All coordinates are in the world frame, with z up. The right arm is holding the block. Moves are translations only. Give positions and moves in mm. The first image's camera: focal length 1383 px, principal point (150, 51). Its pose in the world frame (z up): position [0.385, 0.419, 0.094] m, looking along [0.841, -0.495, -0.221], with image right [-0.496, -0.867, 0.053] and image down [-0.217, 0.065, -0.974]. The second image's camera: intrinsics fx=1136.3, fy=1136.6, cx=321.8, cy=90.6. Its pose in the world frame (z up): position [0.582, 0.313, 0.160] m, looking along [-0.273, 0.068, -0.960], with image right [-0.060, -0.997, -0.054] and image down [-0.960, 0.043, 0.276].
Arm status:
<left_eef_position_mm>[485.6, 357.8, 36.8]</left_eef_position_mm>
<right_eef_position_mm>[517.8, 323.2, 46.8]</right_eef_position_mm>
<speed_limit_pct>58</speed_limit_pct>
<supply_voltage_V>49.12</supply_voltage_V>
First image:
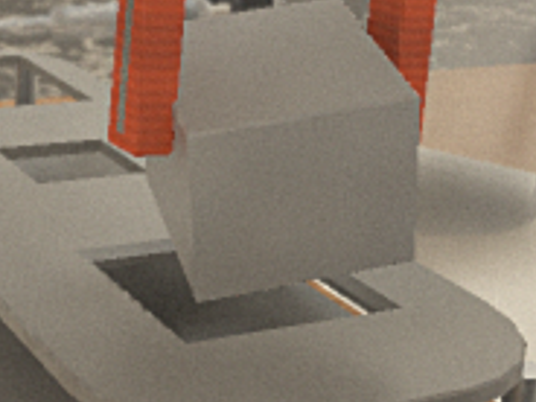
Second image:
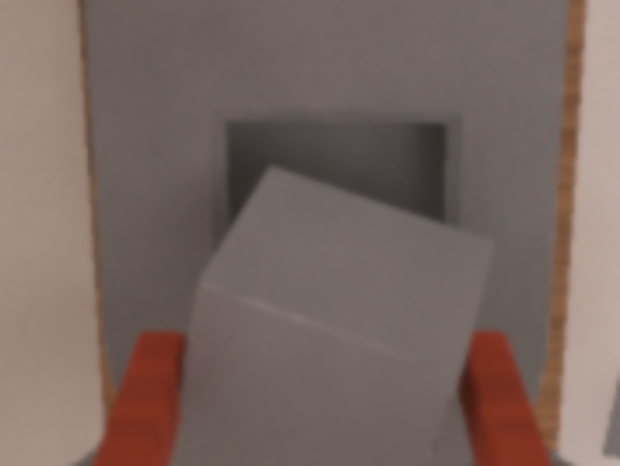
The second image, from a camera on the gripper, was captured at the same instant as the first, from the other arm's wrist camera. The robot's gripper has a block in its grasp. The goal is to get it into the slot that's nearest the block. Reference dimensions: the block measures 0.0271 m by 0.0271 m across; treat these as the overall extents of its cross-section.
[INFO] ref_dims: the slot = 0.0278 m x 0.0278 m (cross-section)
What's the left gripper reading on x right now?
485.6
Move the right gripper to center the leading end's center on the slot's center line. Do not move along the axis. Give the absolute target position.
[522.1, 326.0, 46.8]
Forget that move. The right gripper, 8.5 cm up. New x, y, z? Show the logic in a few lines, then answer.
Now at [517.8, 323.2, 46.8]
Move by [0.0, 0.0, 85.0]
x: 517.8 + 0.0 = 517.8
y: 323.2 + 0.0 = 323.2
z: 46.8 + 85.0 = 131.8
Final answer: [517.8, 323.2, 131.8]
